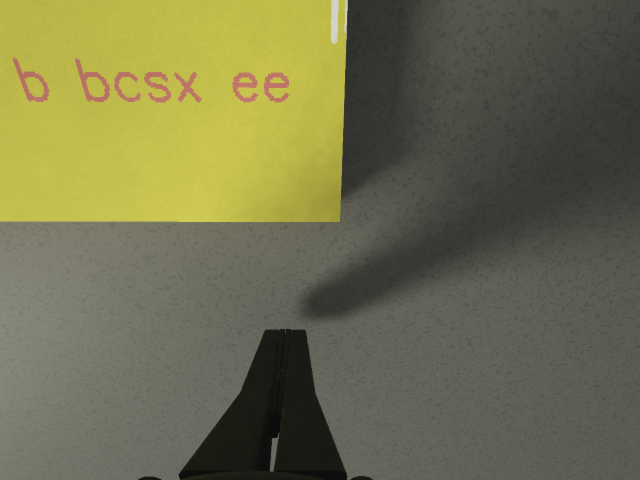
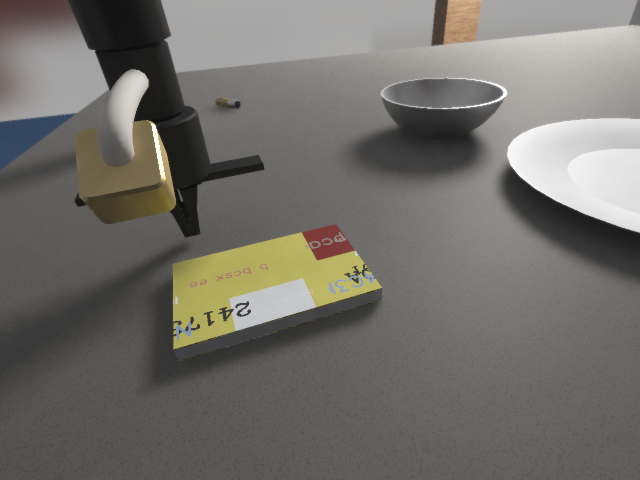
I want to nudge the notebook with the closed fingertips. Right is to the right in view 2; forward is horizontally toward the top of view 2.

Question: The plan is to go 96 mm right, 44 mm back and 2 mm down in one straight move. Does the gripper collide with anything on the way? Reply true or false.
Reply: true
